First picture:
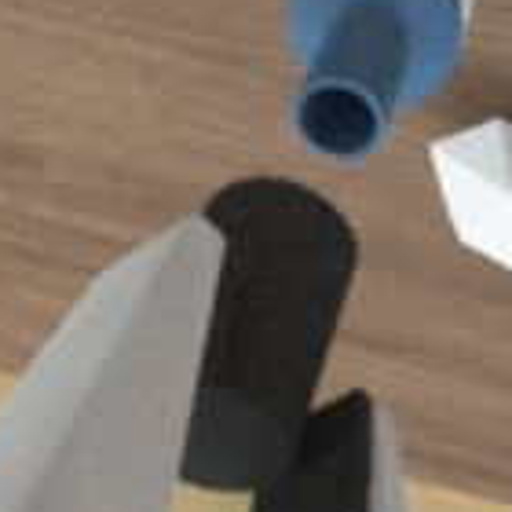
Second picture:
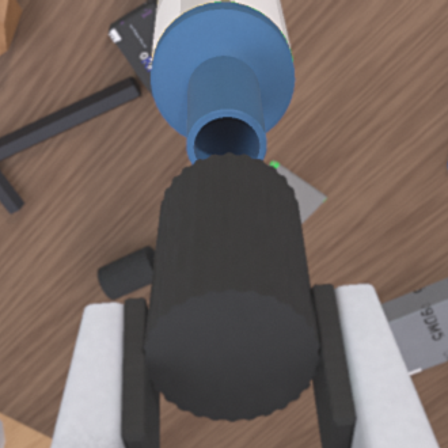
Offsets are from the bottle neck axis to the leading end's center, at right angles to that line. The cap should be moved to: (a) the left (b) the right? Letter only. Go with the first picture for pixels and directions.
b
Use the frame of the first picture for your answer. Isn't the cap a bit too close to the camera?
No
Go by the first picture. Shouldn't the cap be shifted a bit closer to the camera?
Yes
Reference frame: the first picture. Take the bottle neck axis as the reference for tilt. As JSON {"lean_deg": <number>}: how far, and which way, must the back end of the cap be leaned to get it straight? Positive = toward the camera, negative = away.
{"lean_deg": 2}
